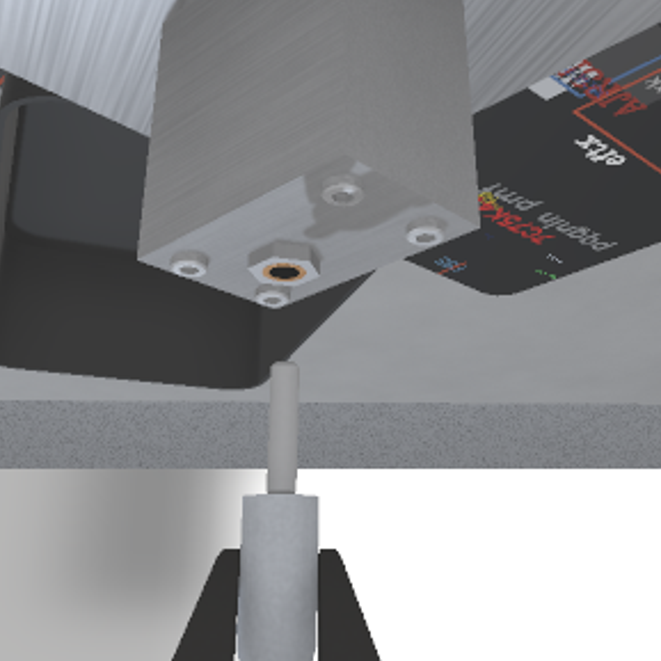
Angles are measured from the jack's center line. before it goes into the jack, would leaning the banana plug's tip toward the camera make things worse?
yes
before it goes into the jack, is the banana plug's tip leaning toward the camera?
yes
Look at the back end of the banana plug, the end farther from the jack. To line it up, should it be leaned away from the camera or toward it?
Toward it
